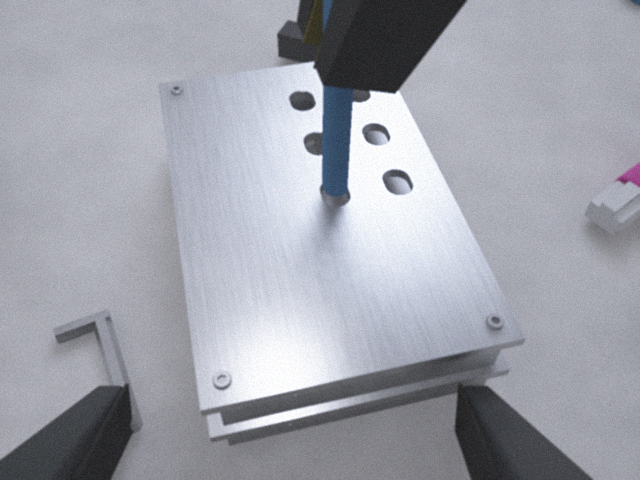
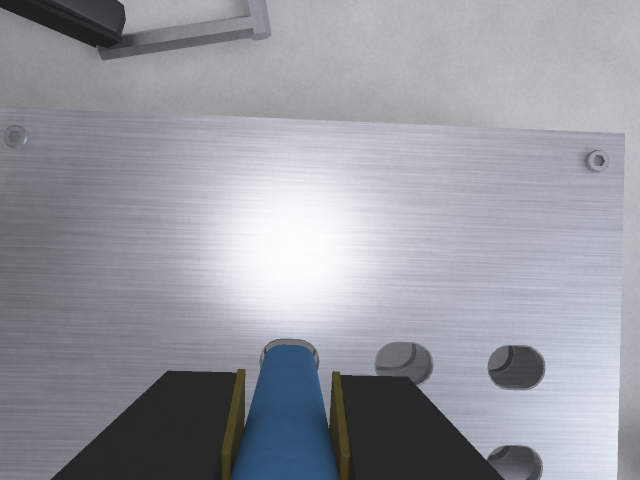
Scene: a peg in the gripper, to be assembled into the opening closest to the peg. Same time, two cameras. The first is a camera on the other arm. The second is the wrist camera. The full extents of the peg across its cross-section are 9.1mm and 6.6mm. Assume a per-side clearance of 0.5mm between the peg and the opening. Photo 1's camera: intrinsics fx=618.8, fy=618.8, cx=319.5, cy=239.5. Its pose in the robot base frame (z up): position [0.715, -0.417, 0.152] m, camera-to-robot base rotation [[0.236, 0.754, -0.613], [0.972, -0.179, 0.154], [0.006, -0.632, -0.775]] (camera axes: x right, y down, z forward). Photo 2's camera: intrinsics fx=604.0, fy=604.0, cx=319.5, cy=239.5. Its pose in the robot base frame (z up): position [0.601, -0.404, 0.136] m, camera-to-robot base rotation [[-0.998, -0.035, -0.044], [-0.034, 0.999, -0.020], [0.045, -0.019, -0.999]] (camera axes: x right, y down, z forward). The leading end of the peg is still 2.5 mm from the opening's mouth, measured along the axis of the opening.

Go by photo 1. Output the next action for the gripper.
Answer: It's lined up and straight, so push it straight in.
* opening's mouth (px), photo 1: [335, 192]
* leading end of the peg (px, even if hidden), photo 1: [334, 186]
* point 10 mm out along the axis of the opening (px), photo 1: [336, 166]
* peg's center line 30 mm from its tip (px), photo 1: [337, 97]
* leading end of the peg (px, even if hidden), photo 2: [289, 363]
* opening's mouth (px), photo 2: [289, 361]
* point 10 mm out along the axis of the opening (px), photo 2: [289, 372]
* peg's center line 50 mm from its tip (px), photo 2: [285, 463]
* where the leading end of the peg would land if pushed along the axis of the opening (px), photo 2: [289, 360]
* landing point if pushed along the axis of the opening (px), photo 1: [334, 192]
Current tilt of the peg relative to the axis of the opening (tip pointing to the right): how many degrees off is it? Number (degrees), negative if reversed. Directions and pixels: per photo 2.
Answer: 0.0
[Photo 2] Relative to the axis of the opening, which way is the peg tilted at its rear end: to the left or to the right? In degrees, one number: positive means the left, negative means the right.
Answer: 0.0
